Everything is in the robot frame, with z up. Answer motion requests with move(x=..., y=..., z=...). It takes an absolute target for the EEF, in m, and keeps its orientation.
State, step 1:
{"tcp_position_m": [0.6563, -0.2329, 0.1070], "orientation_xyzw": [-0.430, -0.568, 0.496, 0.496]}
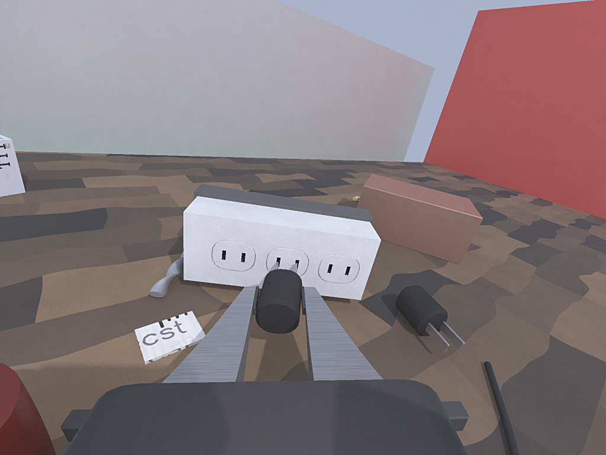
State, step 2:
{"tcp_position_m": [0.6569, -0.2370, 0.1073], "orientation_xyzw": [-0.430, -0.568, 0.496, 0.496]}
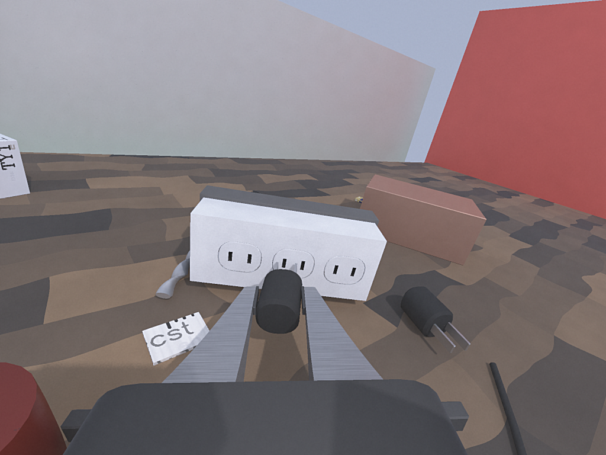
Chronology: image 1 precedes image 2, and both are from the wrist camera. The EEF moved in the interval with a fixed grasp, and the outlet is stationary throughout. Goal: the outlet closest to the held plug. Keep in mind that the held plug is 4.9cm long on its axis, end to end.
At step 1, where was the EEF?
[0.6563, -0.2329, 0.1070]
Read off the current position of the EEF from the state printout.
[0.6569, -0.2370, 0.1073]
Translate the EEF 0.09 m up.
move(x=0.6569, y=-0.2370, z=0.1973)
